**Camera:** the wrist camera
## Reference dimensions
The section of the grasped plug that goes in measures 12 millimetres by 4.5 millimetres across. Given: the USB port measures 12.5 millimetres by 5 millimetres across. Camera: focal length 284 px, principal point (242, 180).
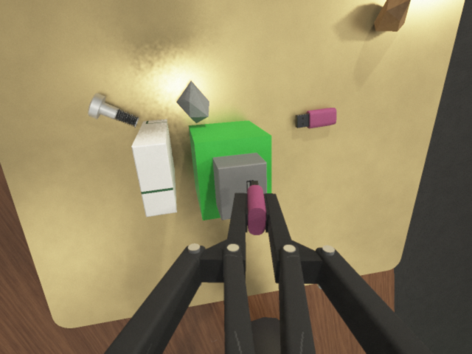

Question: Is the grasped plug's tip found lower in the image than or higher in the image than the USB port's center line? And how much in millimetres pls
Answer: Higher, 3.9 mm
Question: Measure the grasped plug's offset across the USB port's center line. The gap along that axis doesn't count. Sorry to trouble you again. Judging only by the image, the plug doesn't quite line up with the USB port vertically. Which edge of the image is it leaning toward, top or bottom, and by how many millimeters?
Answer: Top, 3.9 mm
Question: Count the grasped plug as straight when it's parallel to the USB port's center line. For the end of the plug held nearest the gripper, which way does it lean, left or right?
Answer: left
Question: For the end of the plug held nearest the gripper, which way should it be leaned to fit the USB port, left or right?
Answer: right
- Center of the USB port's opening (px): (250, 189)
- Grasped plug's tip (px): (254, 189)
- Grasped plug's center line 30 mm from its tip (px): (256, 212)
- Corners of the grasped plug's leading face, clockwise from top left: (250, 180), (258, 180), (257, 197), (250, 197)
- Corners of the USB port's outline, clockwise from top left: (246, 180), (253, 179), (254, 196), (247, 197)
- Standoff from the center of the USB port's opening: 9.6 mm
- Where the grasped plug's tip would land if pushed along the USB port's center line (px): (250, 183)
